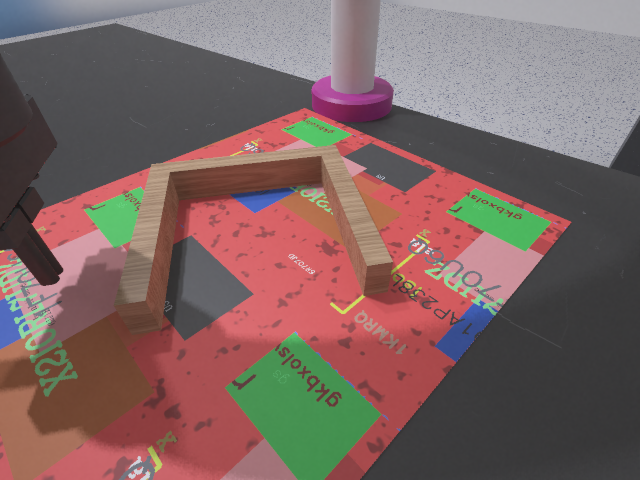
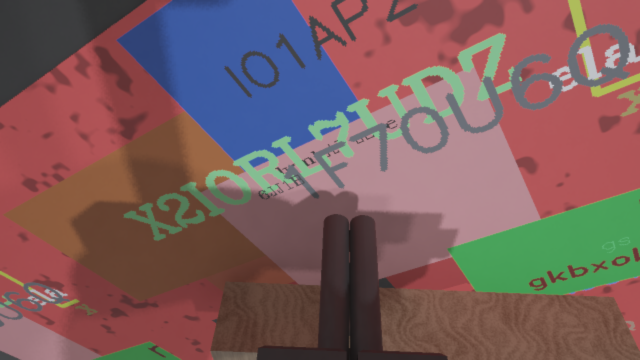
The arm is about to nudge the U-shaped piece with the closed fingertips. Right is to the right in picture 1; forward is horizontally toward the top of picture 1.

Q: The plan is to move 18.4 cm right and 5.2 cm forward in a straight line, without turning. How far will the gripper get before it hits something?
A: About 4.2 cm
